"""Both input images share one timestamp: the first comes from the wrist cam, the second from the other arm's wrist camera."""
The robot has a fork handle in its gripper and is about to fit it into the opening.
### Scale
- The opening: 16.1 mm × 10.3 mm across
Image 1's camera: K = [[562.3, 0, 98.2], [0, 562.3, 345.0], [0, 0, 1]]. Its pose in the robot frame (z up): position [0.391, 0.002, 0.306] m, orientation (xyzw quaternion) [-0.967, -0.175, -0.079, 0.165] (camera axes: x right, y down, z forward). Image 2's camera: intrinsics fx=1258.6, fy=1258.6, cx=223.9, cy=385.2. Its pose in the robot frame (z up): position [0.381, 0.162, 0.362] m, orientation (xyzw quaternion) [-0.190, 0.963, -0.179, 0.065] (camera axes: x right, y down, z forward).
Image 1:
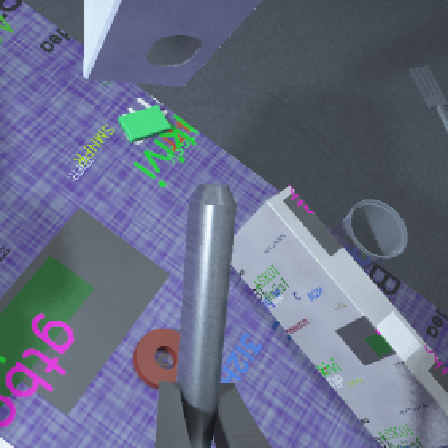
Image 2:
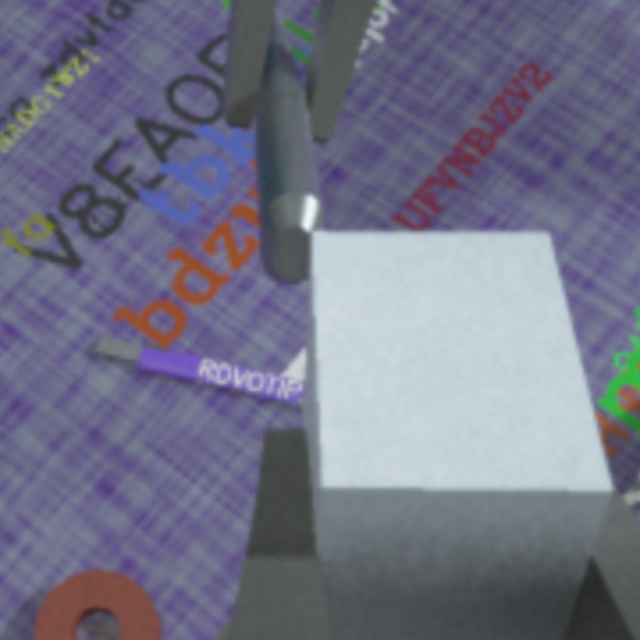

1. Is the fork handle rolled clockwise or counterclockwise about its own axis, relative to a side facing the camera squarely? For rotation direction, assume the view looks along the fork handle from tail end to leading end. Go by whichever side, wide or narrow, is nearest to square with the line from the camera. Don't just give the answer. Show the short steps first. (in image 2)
Across its leading end, its midline runs from [274, 252] to [312, 253]
Square to the camera, that would run from [274, 255] to [312, 251]
So it's rolled about 9° counterclockwise
Answer: Counterclockwise

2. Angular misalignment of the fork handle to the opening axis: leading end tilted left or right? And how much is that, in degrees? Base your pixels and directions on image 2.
Right, 3°

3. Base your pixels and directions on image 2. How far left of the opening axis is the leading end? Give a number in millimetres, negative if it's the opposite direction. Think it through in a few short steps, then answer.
Leading end at [293, 253], opening at [380, 388]
Gap along the axis ≈ 27.2 mm
Pushed straight in, it lands at [297, 392]
Its miss has a component of 83.3 px left
Scale that way ≈ 8.03 px/mm
Offset = 83.3 / 8.03 = 10.4 mm
Answer: 10.4

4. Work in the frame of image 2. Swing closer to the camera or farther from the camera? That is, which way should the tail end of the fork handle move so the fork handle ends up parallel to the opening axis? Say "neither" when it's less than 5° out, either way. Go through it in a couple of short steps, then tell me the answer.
Leading end at [293, 253]
50 mm back along its center line: [279, 116]
If it were straight, that would be at [288, 61]
The difference has a component of 50.6 px farther from the camera
At about 5.07 px/mm, that's 50.6 / 5.07 = 10.0 mm
Its tail end leans asin(10.0 / 50) = 12° that way, so its leading end points closer to the camera
Answer: Closer

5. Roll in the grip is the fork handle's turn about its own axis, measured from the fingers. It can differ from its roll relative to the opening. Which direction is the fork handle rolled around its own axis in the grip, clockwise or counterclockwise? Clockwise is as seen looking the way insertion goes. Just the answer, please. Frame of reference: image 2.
Clockwise
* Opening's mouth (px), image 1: [173, 51]
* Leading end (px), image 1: [213, 184]
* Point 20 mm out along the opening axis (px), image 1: [170, 148]
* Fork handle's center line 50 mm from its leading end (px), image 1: [196, 392]
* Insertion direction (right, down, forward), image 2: [-0.02, 0.72, -0.70]
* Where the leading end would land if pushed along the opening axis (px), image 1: [217, 57]
